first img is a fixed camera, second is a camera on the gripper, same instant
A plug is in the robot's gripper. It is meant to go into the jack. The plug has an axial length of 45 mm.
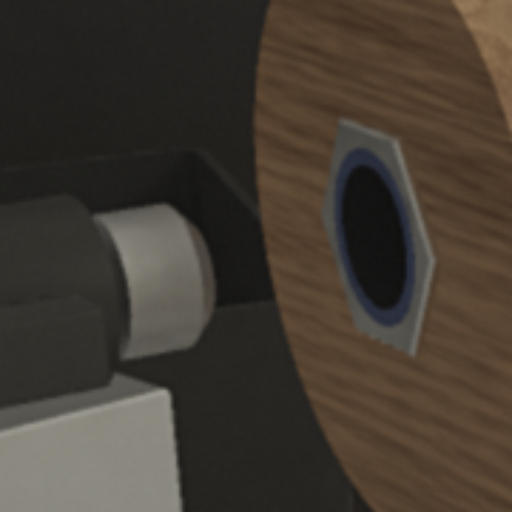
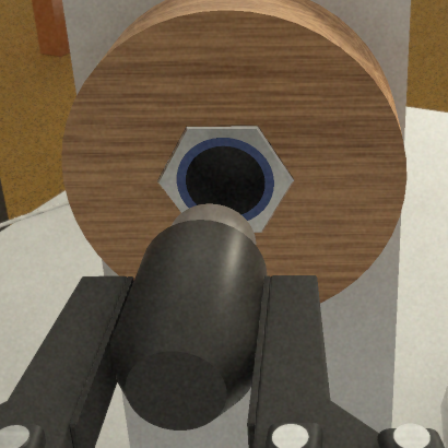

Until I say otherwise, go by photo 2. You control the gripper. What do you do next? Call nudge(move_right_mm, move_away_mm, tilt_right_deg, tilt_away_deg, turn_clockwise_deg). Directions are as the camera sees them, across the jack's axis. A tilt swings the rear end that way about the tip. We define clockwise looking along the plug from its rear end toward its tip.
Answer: nudge(-0.1, -0.1, 0, 1, 0)
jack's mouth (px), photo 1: (374, 237)
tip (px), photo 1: (193, 272)
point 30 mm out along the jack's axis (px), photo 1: (141, 281)
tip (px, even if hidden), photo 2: (213, 236)
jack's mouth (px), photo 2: (225, 182)
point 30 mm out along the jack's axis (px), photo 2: (209, 253)
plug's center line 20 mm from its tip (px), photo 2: (199, 293)
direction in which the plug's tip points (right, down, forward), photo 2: [0.00, -0.44, 0.90]
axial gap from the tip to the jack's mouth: 23 mm
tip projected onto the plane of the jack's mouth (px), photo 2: (225, 182)
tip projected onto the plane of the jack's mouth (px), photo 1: (374, 238)
